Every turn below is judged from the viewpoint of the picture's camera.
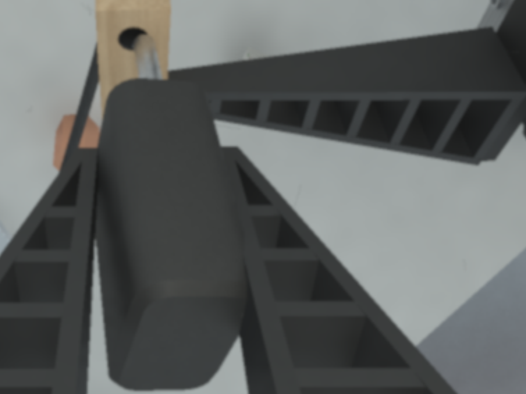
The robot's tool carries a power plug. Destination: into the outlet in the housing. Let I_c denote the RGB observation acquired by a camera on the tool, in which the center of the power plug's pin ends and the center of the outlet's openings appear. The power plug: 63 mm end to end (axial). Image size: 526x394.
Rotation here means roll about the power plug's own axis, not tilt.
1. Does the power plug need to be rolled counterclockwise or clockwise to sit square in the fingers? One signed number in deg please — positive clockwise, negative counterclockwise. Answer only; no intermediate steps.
-11
